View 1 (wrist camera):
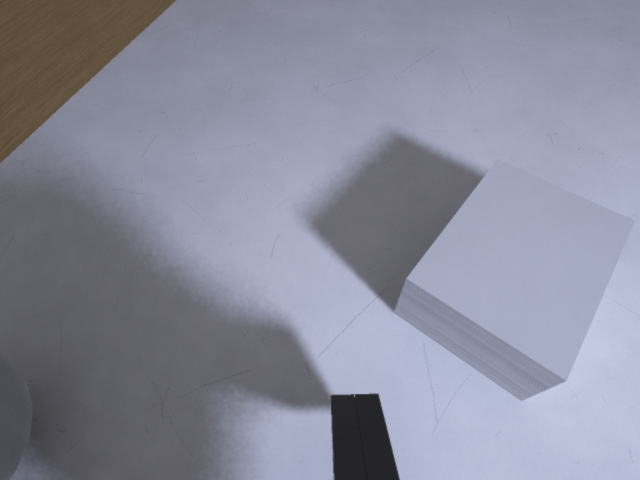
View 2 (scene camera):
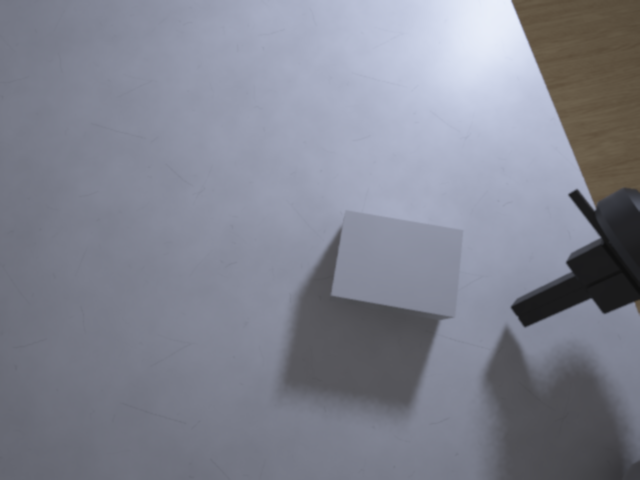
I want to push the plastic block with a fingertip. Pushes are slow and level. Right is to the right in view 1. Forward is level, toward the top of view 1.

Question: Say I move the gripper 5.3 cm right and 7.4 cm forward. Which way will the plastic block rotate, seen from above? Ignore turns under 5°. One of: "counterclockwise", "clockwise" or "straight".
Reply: clockwise
